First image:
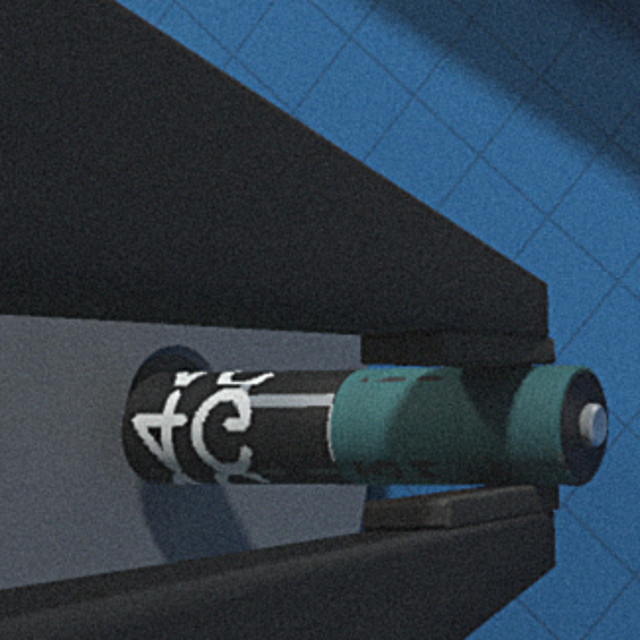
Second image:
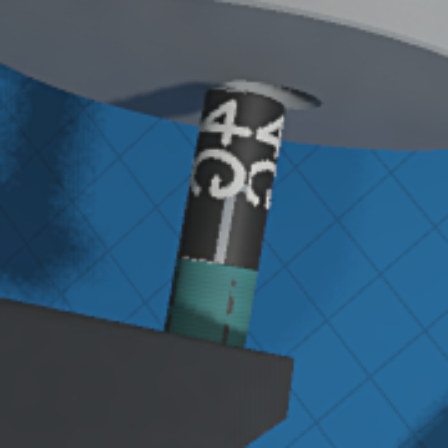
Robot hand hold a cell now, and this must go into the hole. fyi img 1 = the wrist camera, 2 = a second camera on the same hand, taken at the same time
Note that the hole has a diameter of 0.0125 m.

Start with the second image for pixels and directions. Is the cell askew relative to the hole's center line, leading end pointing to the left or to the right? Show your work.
Leading end at [246, 98]
30 mm back along its center line: [207, 325]
If it were straight, that would be at [215, 326]
The difference has a component of 8.8 px to the left
At about 7.93 px/mm, that's 8.8 / 7.93 = 1.1 mm
Its rear end leans asin(1.1 / 30) = 2° that way, so its leading end points to the right
Final answer: right

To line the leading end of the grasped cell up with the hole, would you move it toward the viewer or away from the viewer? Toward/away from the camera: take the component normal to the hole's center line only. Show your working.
The second image: leading end at [246, 98], hole at [270, 95]
The first image: leading end at [158, 428], hole at [177, 415]
Let g be the gap along the axis, d the offset away from the second image's camera, and s the offset to the right in the second image
s ≈ -3.0 mm
In the second image it looks 0.8 mm out along the axis: 0.98 g + 0.21 d = 0.8
In the first image it looks 1.1 mm across the axis (down is positive): 0.45 d - 0.89 s = 1.1
Solving: g = 1.6 mm, d = -3.5 mm
Final answer: away

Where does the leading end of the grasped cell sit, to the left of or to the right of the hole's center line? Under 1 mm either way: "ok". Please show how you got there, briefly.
Leading end at [246, 98], hole at [270, 95]
Gap along the axis ≈ 1.6 mm
Pushed straight in, it lands at [248, 86]
Its miss has a component of 23.3 px to the left
Scale that way ≈ 7.68 px/mm
Offset = 23.3 / 7.68 = 3.0 mm
Final answer: left

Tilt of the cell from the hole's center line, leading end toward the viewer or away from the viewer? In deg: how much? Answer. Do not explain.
toward, 1 degree
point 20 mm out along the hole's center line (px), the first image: [357, 405]
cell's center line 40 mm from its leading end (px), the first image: [544, 425]
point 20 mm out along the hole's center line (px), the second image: [250, 242]
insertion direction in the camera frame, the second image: [0.12, -0.99, 0.05]
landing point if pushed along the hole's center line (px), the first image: [144, 429]
